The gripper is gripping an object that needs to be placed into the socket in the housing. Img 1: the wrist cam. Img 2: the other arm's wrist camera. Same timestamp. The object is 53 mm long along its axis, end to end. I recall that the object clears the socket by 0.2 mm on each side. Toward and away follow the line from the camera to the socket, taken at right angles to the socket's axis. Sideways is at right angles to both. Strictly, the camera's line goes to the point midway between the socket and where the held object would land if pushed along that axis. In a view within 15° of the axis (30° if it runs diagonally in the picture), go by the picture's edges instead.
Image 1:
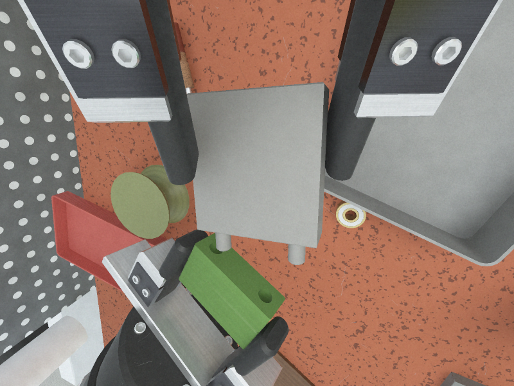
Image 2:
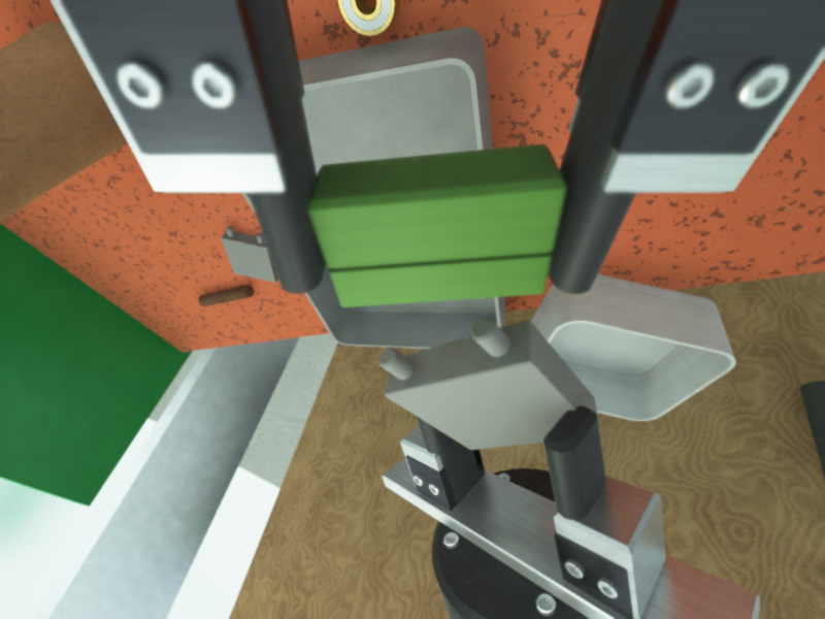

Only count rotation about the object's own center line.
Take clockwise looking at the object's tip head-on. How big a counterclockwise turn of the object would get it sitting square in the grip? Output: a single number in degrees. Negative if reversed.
-24

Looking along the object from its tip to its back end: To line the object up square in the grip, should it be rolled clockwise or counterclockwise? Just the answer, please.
Clockwise

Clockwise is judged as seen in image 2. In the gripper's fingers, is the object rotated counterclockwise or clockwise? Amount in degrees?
Counterclockwise, 24°

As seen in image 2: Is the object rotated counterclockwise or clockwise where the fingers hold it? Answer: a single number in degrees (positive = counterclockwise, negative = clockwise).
24
